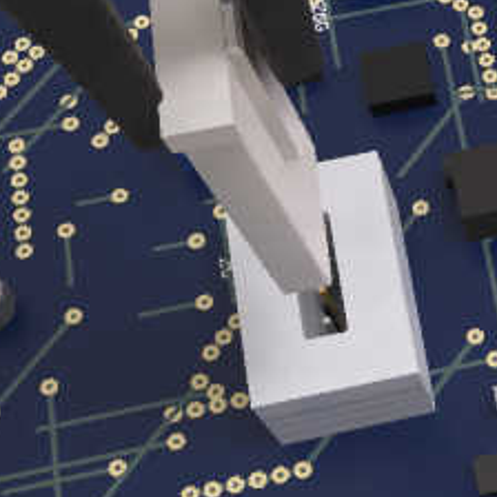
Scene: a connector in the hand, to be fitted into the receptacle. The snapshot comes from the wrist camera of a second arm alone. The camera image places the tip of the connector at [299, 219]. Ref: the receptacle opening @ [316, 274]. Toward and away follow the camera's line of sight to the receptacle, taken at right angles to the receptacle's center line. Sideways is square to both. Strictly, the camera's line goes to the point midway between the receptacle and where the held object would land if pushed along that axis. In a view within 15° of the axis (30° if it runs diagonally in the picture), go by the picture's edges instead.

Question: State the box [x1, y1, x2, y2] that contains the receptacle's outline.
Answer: [285, 210, 348, 340]
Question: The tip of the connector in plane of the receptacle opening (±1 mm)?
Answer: No
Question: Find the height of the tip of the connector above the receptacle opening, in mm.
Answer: 23.1 mm
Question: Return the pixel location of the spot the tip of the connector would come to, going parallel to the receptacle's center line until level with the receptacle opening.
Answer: [358, 330]
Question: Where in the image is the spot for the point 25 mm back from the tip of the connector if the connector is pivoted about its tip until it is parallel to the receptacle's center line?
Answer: [203, 38]
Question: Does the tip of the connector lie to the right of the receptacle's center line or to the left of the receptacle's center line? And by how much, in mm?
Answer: Right, 1.1 mm
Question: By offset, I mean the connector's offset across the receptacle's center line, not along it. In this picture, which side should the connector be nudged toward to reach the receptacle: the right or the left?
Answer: It should be nudged toward the left.
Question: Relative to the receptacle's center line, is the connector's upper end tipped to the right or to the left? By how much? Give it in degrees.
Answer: Left, 2°
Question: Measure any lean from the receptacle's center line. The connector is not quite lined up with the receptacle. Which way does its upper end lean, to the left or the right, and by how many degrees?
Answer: To the left, 2°
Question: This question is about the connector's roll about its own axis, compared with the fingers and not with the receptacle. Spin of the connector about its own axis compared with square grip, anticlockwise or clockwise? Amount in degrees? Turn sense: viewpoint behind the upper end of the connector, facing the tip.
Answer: Clockwise, 19°
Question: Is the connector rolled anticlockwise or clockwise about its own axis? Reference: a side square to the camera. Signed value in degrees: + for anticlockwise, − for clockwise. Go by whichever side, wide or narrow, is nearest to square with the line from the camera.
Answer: -20
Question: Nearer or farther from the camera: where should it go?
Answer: farther
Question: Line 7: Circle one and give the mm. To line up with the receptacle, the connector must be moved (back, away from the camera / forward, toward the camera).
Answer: Back, away from the camera, 8.5 mm
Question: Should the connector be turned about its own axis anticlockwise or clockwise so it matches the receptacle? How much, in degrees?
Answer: Anticlockwise, 2°
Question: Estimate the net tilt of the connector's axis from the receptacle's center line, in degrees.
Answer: 2°
